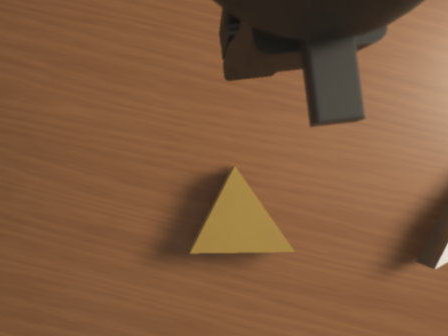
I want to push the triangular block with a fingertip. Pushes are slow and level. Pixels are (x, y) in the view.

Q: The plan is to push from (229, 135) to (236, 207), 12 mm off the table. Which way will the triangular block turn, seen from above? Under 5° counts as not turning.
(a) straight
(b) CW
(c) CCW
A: a
